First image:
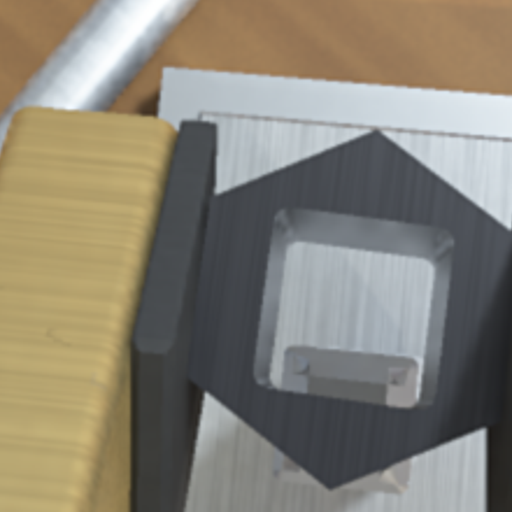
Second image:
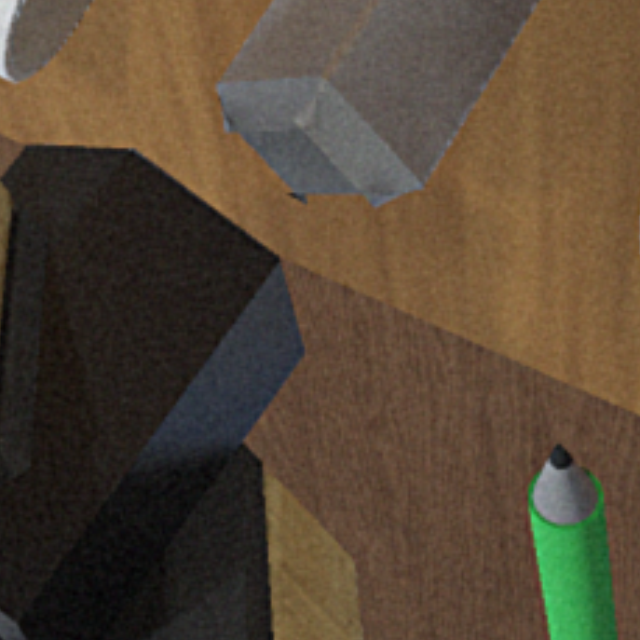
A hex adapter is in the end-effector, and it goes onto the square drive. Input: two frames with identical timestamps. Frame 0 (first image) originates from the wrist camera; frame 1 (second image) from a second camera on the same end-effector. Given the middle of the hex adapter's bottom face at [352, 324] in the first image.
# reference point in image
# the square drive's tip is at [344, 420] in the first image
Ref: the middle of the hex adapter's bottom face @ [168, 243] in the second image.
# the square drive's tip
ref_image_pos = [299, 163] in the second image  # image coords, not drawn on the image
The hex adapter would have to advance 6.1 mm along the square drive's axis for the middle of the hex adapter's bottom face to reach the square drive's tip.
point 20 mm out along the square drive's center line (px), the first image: [327, 430]
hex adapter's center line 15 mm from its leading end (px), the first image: [353, 314]
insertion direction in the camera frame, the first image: [0.13, 0.14, 0.98]
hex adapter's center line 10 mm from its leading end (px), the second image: [68, 377]
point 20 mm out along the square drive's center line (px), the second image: [110, 454]
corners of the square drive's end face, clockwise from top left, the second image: [212, 119], [304, 115], [389, 208], [295, 206]
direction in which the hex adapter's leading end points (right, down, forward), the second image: [0.61, -0.75, 0.28]
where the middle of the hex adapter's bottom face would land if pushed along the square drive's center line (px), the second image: [222, 161]
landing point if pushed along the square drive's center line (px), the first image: [356, 325]
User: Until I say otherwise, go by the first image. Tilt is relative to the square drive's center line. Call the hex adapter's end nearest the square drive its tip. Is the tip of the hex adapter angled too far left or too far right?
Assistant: Too far left
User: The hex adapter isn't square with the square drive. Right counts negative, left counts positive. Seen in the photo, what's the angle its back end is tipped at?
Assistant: -3°
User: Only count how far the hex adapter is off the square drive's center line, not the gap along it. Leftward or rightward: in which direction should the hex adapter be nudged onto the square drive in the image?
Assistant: Leftward
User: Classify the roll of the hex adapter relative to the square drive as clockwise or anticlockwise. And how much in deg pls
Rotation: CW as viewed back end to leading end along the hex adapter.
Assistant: 2 degrees clockwise
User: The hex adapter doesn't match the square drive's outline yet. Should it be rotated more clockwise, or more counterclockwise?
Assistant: It should be rotated more counterclockwise.
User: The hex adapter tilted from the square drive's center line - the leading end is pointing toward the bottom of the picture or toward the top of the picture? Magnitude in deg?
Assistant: 1 degree down
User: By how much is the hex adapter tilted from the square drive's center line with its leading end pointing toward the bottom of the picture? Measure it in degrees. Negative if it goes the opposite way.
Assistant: +1
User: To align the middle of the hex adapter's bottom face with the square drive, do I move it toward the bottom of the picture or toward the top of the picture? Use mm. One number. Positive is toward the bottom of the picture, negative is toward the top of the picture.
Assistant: +6.5
